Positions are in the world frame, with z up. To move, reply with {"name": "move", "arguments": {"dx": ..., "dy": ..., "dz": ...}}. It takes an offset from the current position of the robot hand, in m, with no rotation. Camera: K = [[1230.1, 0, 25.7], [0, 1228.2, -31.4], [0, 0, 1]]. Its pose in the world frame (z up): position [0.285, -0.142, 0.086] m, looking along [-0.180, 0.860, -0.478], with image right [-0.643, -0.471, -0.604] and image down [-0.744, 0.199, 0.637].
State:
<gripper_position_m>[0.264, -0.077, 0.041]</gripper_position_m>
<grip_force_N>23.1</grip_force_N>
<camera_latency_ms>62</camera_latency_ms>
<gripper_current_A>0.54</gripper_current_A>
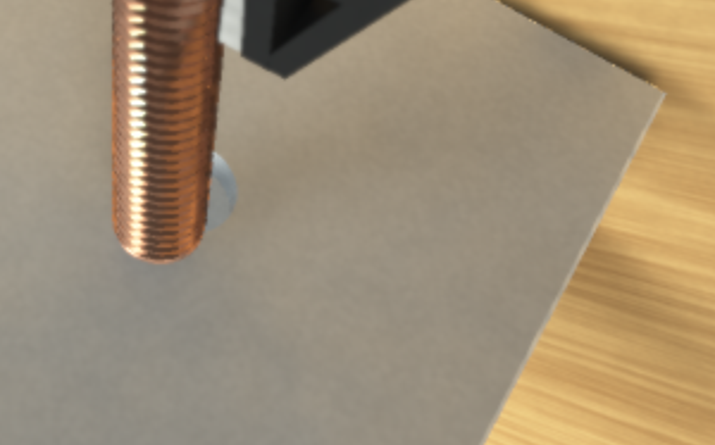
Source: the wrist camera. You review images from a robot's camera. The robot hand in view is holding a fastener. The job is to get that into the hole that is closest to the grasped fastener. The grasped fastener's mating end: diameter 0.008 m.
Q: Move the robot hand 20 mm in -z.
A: {"name": "move", "arguments": {"dx": 0.000, "dy": 0.000, "dz": -0.020}}
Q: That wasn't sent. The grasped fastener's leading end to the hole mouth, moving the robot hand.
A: {"name": "move", "arguments": {"dx": -0.001, "dy": 0.001, "dz": -0.005}}
